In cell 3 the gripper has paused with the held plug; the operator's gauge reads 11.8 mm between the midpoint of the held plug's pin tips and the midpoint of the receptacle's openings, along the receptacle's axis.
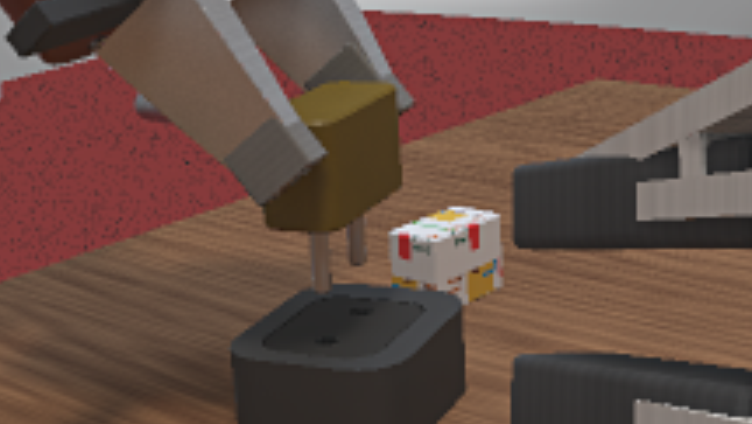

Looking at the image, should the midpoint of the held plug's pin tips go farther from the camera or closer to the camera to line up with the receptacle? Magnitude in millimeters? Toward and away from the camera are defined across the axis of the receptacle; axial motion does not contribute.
Unclear from this view: somewhere between 5.0 mm closer and 5.0 mm farther. I'd look again from closer, or from another side.
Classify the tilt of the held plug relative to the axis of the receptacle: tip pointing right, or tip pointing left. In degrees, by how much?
left, 0.5°
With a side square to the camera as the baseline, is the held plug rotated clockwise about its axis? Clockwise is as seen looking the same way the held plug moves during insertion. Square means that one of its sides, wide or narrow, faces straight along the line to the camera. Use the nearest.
yes
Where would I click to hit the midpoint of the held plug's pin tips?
[340, 277]
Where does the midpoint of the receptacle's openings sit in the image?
[344, 325]
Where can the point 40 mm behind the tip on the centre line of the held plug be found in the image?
[328, 104]
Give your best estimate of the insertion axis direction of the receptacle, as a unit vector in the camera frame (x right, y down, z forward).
[0.12, 0.95, 0.29]
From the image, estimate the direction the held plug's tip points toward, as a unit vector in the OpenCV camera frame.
[0.11, 0.95, 0.30]
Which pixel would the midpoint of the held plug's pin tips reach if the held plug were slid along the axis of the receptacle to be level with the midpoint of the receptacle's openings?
[344, 325]
